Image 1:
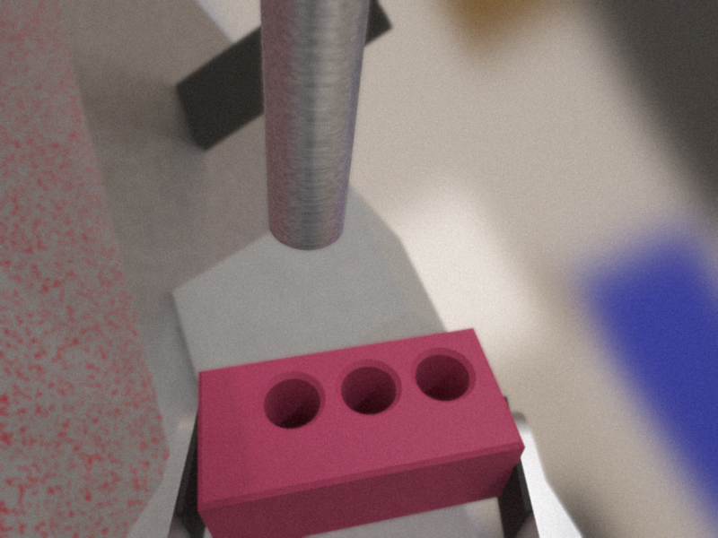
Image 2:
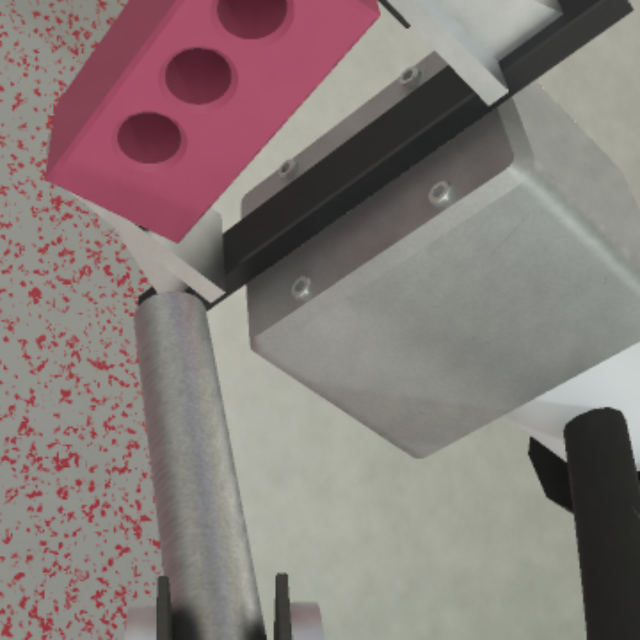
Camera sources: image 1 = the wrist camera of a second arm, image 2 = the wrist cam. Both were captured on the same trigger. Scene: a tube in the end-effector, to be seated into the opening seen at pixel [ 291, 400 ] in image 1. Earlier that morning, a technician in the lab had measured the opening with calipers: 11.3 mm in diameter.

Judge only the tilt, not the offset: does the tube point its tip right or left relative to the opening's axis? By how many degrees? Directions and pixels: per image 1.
5 degrees left

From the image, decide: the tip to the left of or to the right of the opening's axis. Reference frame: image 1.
Right

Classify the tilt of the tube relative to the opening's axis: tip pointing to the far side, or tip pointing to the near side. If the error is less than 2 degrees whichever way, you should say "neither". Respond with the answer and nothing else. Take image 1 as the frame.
Far side

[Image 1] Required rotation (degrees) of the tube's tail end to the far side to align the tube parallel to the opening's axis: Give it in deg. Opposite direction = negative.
5

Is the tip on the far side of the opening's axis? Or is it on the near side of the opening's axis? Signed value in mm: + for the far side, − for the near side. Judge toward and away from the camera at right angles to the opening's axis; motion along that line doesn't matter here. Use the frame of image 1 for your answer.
-1.1

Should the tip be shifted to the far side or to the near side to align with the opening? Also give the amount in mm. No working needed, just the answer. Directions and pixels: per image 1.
1.1 mm to the far side
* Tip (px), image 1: (306, 222)
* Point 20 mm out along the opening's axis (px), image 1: (281, 338)
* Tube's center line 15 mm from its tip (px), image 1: (310, 131)
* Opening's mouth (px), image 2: (149, 142)
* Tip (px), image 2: (170, 317)
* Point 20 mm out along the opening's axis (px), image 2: (146, 217)
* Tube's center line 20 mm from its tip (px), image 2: (186, 426)
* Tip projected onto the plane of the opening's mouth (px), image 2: (172, 123)
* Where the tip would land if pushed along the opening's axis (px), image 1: (321, 400)

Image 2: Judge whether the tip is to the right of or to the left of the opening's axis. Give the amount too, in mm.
4.0 mm right

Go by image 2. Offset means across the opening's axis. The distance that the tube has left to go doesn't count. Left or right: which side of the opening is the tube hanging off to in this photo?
right
